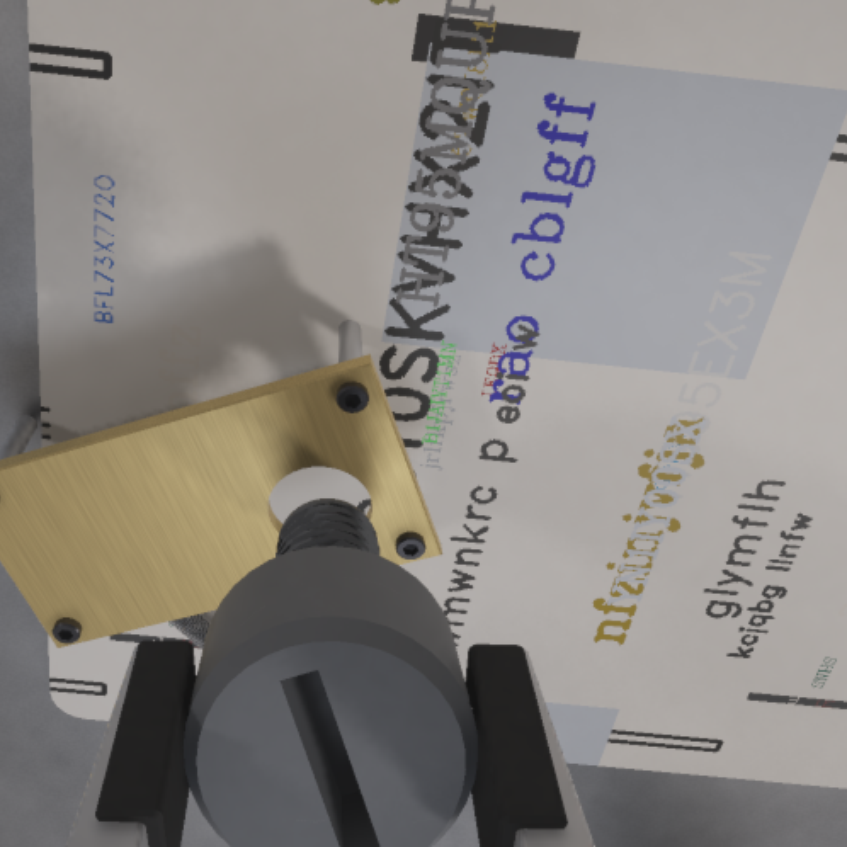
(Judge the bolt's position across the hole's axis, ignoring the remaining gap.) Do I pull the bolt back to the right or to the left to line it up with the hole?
left
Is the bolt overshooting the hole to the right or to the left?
right
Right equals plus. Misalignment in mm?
1.6 mm
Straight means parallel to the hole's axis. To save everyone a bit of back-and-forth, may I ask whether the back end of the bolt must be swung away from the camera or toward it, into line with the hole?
Away
